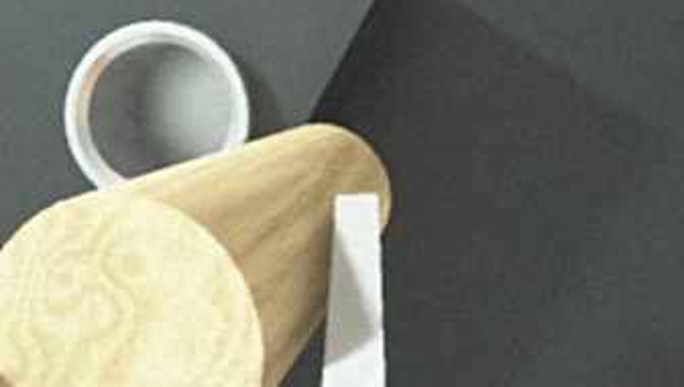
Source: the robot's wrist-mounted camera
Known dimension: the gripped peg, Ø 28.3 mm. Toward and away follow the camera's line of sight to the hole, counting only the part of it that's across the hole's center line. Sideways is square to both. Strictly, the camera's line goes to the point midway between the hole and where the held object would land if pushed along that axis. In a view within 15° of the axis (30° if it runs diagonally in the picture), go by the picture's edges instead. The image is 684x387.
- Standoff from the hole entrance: 5.0 mm
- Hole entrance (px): (155, 115)

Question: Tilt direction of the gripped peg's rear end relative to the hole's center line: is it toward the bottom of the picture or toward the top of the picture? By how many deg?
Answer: Up, 3°

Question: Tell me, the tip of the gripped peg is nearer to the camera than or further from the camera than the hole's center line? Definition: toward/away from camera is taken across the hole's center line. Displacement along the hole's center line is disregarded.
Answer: Nearer

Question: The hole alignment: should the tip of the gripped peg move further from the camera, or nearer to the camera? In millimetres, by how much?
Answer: Further, 24.8 mm
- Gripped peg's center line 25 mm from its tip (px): (284, 222)
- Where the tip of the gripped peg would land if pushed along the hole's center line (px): (323, 191)
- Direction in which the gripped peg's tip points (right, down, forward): [0.17, 0.01, 0.99]

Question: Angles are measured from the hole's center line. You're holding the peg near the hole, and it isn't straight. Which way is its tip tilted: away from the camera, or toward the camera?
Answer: toward

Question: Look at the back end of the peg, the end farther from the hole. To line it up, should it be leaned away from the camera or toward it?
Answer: Toward it
